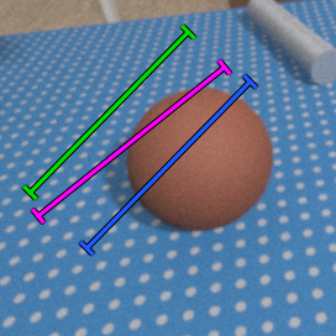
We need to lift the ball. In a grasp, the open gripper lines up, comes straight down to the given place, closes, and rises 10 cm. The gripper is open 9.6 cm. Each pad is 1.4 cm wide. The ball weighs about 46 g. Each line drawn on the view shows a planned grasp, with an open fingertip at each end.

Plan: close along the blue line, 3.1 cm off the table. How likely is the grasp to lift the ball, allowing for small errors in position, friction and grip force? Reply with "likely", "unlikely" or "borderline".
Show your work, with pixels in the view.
Open fingertips: [86, 248] and [250, 81]
Way in: clear.
The fingers overlap it by 2.1 cm from their tips.
Width at the pads: 5.0 cm
Once gripped, the pads press on it about 10° from head-on.
Weight: about 46 g
Center of mass: [202, 158], 0.5 cm horizontally from the middle of where it's gripped
The pads can hold that.
Answer: likely
